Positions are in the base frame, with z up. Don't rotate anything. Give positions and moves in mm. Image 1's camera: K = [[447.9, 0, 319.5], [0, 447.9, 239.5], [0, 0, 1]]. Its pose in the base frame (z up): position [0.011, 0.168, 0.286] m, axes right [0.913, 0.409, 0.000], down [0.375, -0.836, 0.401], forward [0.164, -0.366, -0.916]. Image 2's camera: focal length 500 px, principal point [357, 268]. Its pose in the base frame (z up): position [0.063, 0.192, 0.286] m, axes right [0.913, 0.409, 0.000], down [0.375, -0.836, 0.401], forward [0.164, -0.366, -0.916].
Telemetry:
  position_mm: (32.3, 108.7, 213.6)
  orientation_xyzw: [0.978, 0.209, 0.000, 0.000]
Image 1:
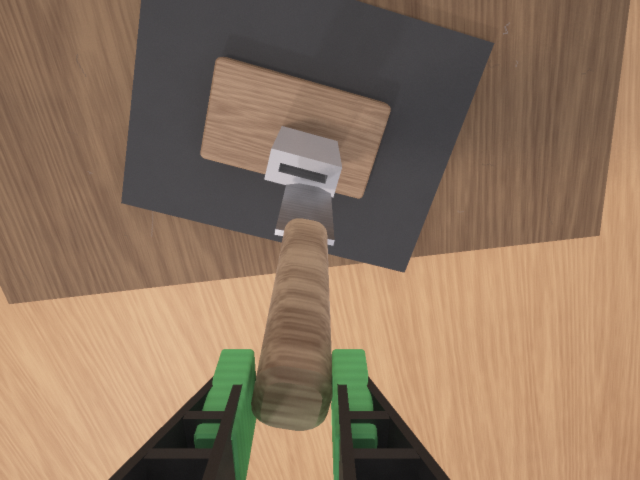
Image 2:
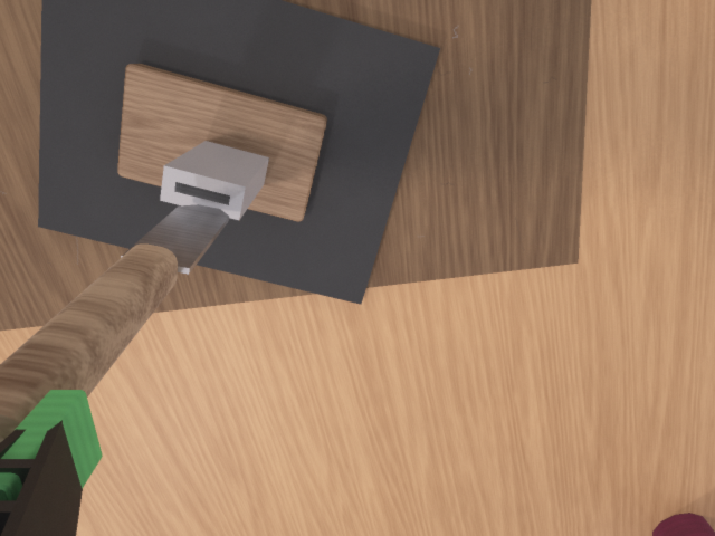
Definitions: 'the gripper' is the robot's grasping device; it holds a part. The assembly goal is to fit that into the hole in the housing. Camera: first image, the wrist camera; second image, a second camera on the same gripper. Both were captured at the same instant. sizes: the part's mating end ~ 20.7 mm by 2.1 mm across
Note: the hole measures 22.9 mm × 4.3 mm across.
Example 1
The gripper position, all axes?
(32.3, 108.7, 213.6)
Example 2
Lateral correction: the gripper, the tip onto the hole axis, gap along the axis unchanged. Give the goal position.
(27.6, 112.7, 213.6)
